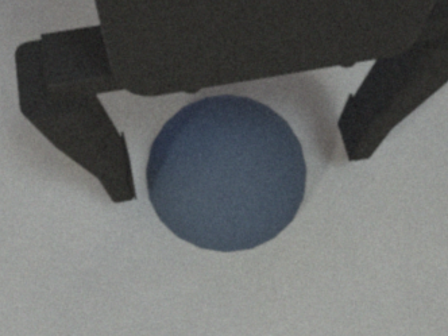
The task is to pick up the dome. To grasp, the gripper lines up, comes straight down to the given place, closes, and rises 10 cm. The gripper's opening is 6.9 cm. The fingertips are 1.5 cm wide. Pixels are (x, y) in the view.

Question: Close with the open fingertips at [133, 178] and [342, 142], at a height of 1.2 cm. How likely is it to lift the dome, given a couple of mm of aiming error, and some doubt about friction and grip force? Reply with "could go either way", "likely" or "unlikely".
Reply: could go either way
